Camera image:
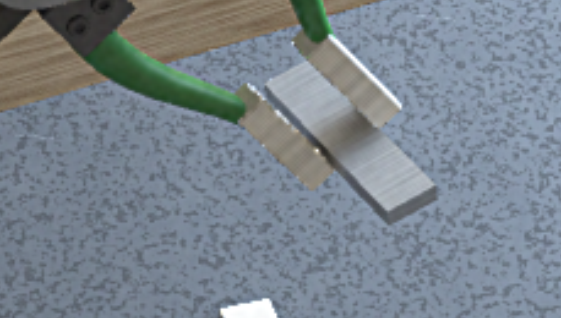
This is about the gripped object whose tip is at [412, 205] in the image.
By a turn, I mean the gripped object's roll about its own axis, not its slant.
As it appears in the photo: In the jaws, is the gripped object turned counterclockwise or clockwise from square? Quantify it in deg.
Clockwise, 25°
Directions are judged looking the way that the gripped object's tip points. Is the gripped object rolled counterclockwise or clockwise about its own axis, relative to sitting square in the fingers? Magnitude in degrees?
Counterclockwise, 25°
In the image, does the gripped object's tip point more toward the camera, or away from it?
Toward
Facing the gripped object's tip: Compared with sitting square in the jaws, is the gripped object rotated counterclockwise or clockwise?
Clockwise
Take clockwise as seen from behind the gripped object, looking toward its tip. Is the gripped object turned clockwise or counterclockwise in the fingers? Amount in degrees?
Counterclockwise, 25°
